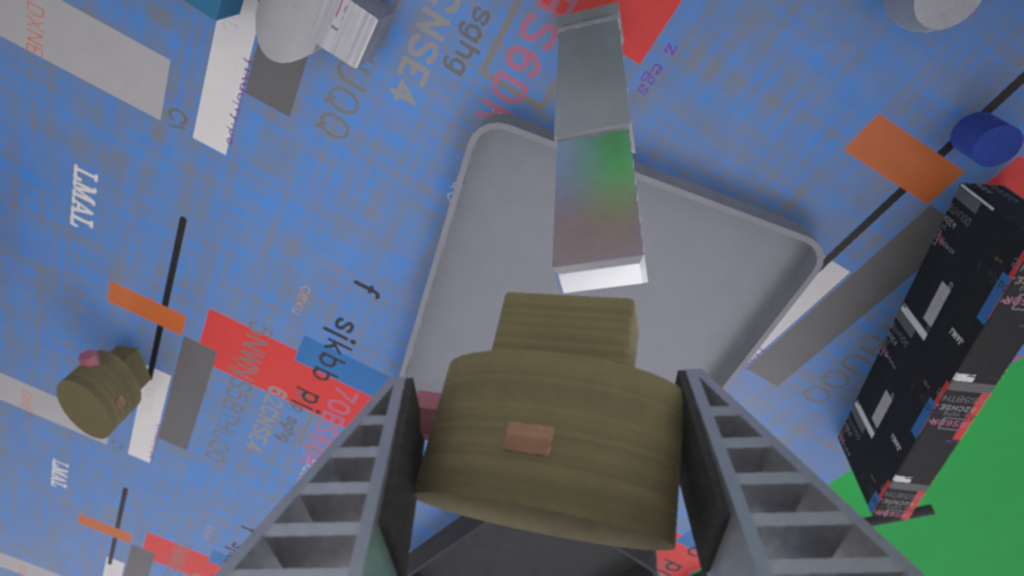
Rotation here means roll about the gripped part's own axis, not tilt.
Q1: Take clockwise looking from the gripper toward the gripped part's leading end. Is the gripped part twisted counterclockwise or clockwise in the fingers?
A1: counterclockwise
